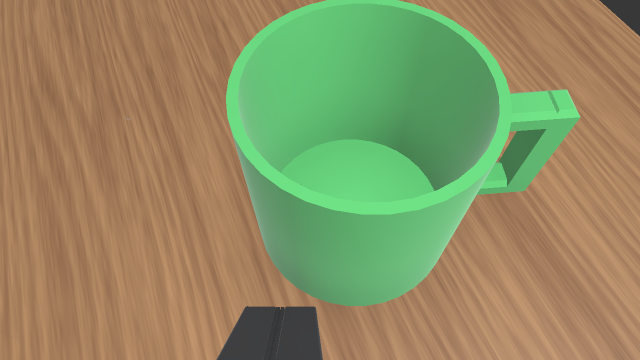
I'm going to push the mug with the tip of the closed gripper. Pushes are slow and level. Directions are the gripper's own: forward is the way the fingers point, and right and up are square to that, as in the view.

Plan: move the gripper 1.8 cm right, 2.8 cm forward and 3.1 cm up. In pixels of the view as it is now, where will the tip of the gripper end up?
(347, 183)

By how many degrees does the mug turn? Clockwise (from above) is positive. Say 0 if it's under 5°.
0
